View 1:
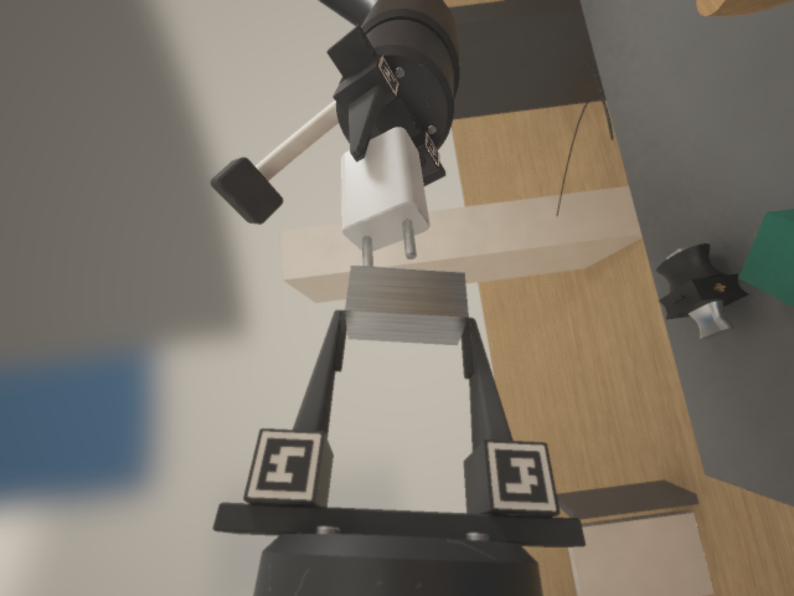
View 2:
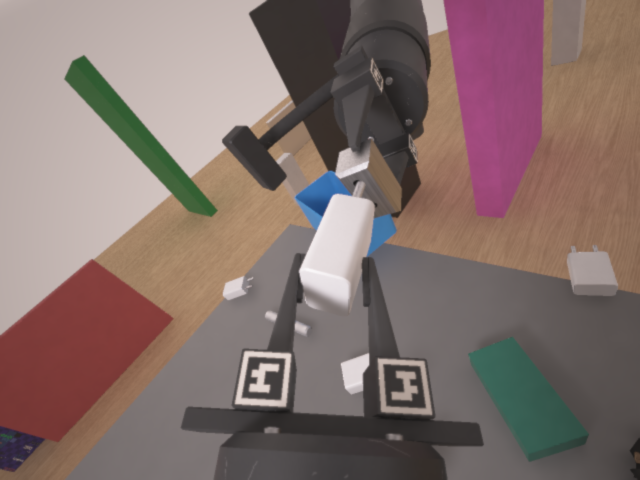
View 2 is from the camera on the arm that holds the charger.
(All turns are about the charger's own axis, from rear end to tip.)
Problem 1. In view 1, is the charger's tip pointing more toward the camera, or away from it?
toward
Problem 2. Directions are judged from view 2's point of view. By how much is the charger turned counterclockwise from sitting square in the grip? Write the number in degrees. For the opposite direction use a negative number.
+6
